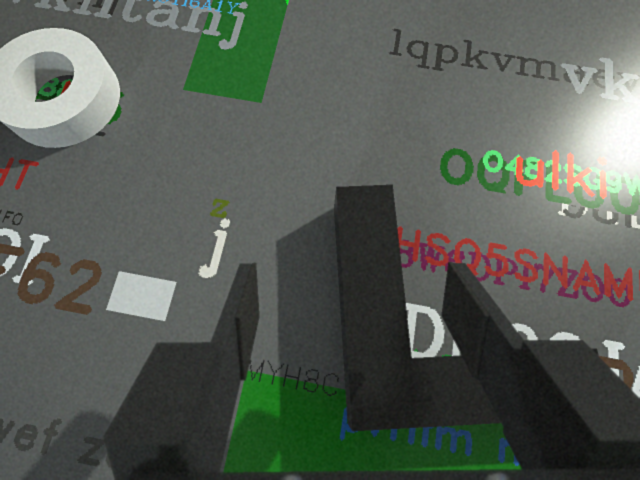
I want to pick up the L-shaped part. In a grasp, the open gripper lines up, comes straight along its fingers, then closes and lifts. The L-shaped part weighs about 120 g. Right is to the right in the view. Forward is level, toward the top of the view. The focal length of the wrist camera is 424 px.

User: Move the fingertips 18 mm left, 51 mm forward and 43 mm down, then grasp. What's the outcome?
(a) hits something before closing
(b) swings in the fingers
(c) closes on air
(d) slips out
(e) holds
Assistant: a

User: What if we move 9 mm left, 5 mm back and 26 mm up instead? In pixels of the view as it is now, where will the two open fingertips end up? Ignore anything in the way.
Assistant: (216, 290) and (442, 288)

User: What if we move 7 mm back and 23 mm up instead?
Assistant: (247, 297) and (468, 296)

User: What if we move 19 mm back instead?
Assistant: (255, 344) and (449, 343)

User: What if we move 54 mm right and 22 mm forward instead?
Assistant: (405, 230) and (582, 230)

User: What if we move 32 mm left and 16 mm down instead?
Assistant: (179, 297) and (349, 296)

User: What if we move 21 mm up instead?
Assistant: (249, 277) and (463, 276)

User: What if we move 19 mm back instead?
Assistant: (255, 346) and (449, 345)

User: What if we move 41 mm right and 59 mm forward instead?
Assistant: (368, 143) and (533, 143)
